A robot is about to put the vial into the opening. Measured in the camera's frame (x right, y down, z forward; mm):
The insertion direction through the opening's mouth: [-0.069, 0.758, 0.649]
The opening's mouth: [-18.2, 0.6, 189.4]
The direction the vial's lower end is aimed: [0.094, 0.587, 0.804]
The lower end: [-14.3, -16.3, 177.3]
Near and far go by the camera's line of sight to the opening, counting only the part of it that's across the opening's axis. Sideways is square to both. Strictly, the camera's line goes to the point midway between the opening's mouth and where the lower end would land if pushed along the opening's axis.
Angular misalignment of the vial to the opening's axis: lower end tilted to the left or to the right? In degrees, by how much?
Right, 10.0°
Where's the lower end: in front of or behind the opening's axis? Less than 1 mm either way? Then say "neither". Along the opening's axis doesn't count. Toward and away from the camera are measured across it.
Behind
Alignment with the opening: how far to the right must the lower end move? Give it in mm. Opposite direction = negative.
-2.6
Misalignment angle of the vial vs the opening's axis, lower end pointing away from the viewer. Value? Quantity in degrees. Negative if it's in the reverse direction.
+12.9
